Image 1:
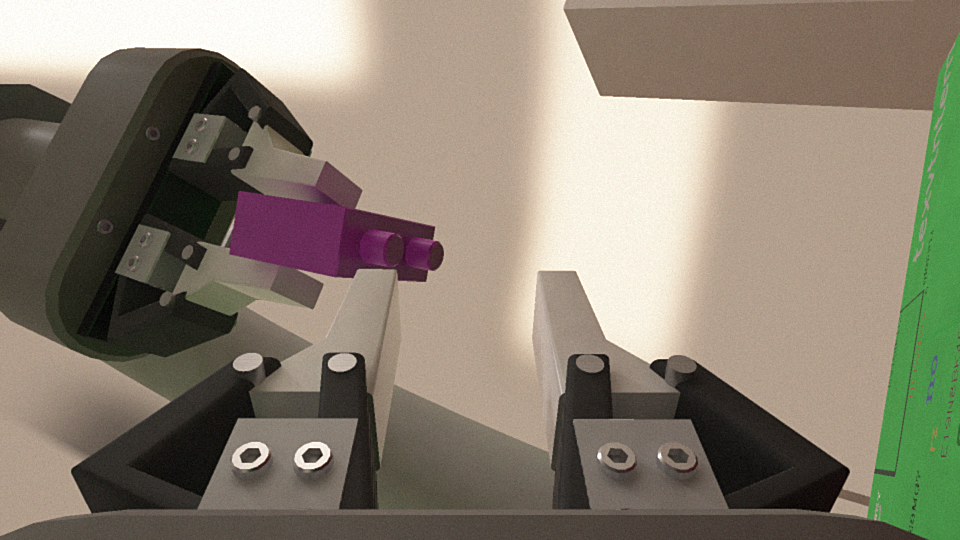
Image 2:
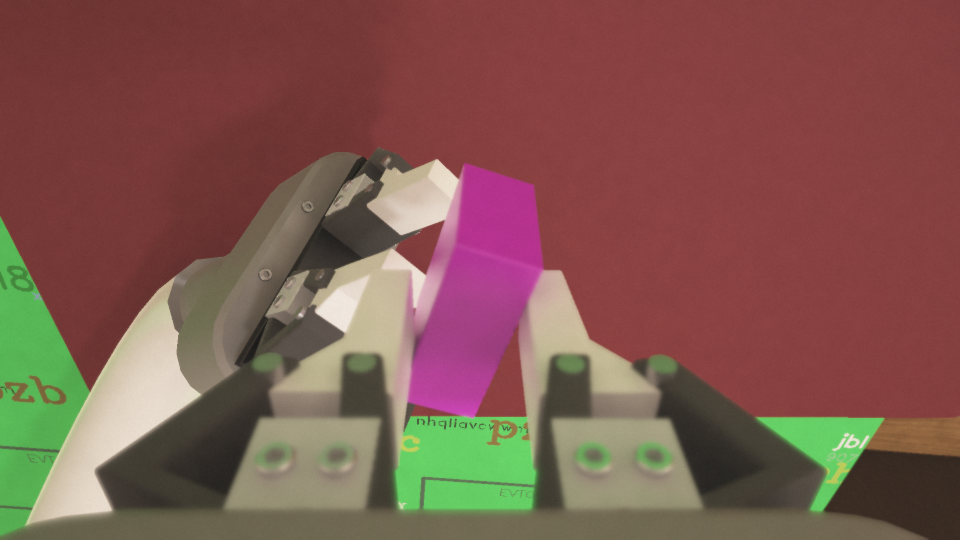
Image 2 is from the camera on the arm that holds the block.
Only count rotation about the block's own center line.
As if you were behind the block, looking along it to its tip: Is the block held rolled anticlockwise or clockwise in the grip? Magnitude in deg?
17 degrees clockwise
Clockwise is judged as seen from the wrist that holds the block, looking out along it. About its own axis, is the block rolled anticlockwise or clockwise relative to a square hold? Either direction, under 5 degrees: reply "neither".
Clockwise
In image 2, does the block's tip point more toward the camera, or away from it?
Away
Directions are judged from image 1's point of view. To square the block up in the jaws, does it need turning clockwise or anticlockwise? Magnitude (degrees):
17 degrees clockwise
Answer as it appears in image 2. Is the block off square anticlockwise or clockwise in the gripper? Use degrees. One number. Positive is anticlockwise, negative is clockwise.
-17
